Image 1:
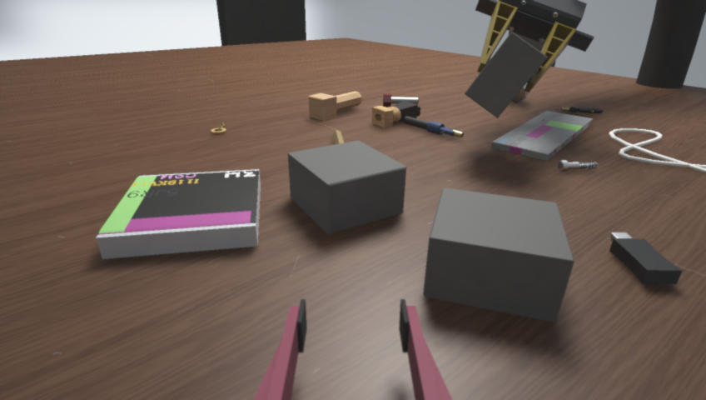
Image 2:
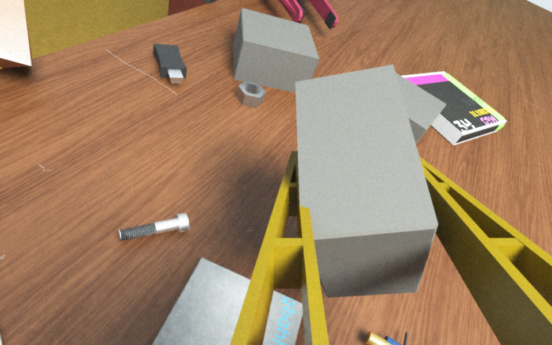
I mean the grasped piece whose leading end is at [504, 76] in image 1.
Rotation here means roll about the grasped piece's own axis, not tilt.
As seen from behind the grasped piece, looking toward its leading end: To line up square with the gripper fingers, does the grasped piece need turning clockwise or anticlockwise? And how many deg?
clockwise, 13 degrees
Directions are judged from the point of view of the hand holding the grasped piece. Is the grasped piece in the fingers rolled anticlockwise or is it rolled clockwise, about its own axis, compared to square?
anticlockwise
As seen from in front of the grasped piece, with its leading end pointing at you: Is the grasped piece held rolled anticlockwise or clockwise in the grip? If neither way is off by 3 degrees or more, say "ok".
clockwise
